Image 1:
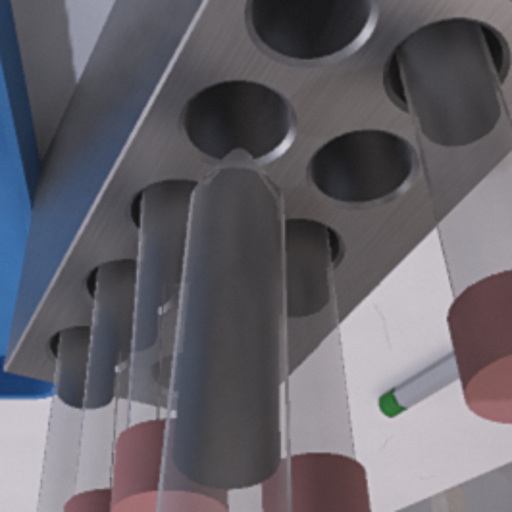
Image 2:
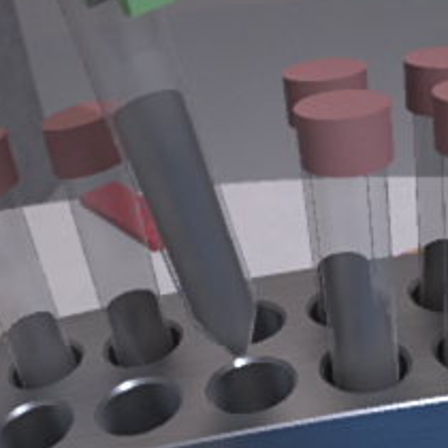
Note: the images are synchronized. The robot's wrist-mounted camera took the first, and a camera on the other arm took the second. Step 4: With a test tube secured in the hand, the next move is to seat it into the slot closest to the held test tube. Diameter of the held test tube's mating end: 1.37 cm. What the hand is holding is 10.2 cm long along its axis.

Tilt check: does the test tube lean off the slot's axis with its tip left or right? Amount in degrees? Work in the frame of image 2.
right, 7°
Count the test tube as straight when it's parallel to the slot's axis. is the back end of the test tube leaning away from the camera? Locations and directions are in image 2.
no
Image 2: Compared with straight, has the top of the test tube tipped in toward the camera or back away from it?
It has tipped 6 degrees in toward the camera.
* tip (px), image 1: (239, 157)
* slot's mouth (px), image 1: (237, 126)
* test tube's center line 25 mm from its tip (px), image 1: (234, 262)
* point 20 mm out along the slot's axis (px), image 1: (240, 216)
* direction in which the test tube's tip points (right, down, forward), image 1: [0.04, -0.63, 0.77]
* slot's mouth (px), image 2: (251, 383)
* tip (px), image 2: (240, 353)
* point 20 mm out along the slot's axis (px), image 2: (234, 303)
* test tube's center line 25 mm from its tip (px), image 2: (203, 256)
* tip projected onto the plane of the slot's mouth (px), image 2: (247, 385)
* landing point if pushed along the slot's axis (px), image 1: (237, 123)
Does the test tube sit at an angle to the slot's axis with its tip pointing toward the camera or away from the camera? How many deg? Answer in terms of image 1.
away, 9°
